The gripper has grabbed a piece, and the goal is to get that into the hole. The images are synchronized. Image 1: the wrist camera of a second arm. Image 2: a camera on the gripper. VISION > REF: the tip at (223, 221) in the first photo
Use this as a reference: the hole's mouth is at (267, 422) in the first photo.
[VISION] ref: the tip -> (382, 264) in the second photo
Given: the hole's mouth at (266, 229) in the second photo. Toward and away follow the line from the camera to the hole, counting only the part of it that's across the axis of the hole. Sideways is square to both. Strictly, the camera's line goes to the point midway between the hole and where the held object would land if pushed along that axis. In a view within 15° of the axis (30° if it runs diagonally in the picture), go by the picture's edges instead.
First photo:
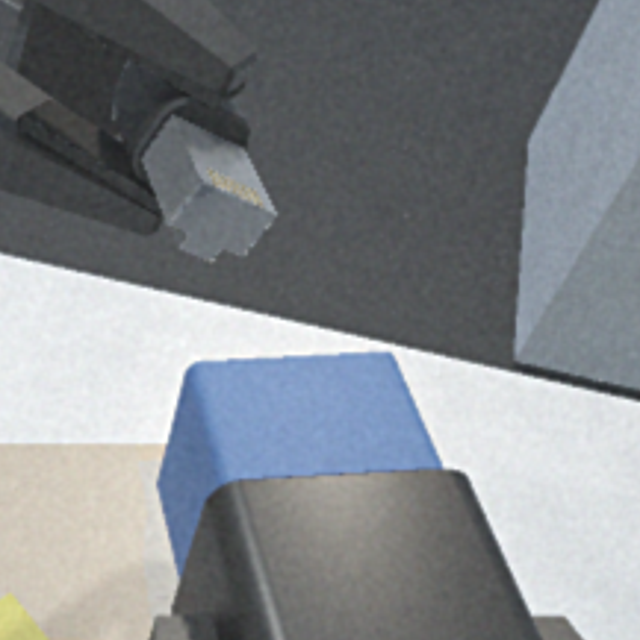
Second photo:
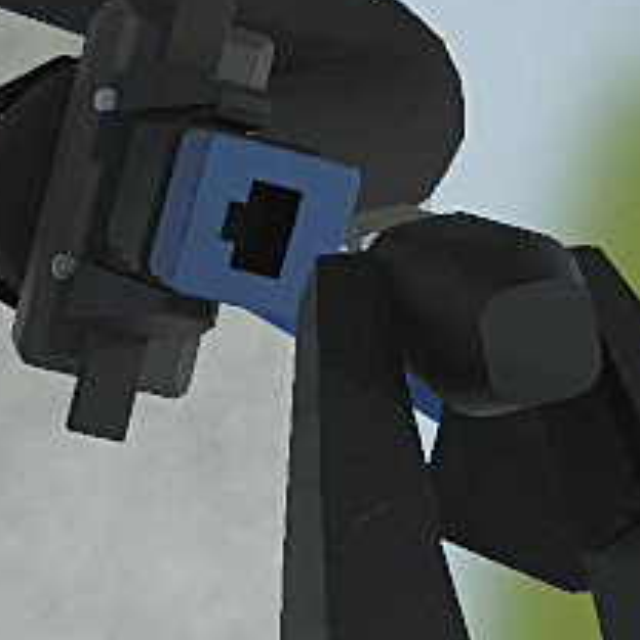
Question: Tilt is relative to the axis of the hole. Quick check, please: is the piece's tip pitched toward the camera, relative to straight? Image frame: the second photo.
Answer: No

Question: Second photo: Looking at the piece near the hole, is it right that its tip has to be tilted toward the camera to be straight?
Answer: Yes

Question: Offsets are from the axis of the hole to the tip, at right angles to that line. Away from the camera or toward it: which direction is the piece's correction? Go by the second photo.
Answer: Toward the camera.

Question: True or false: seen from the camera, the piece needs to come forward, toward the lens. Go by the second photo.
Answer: True

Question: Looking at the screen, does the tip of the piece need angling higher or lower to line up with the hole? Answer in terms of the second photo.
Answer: Lower

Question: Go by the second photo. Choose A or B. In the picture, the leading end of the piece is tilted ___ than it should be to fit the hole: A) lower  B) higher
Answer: B

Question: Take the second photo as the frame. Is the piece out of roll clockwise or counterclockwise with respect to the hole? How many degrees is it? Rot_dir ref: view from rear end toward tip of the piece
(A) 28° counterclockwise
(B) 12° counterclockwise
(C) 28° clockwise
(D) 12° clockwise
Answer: A
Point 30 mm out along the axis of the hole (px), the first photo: (207, 241)
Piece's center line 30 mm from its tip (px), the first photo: (165, 92)
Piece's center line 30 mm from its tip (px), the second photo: (506, 325)
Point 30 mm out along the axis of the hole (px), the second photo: (347, 262)
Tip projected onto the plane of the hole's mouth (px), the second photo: (298, 233)
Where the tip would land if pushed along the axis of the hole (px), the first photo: (283, 394)

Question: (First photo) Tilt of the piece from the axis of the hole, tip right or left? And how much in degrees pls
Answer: Right, 3°

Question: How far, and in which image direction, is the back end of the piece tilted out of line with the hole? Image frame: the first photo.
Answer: 3° to the left
